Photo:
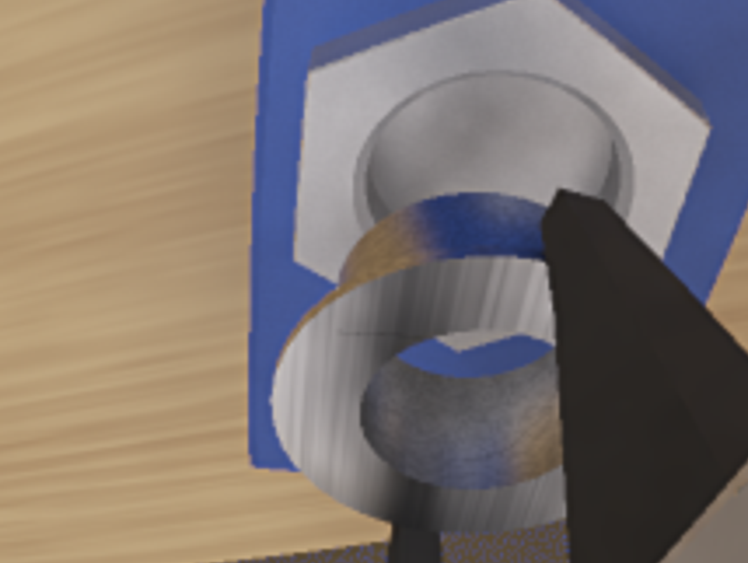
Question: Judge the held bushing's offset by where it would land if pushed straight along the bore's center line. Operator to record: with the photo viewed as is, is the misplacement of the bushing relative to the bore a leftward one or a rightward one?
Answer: Leftward
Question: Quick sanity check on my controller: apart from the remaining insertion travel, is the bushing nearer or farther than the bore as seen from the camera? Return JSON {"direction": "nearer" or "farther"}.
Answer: {"direction": "farther"}
